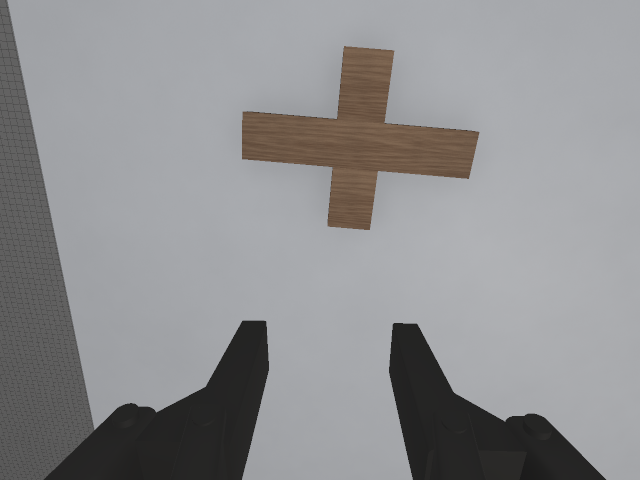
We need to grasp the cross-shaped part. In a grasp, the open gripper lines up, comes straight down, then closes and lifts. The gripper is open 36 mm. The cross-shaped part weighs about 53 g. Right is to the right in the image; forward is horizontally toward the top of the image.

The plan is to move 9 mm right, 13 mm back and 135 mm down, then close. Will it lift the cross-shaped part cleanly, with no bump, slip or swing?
No.

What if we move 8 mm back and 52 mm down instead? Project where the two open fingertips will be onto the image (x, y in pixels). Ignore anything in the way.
[288, 288] and [371, 289]

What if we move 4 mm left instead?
[255, 345] and [377, 348]

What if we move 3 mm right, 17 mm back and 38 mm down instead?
[291, 323] and [380, 325]

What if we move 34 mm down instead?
[283, 291] and [377, 292]
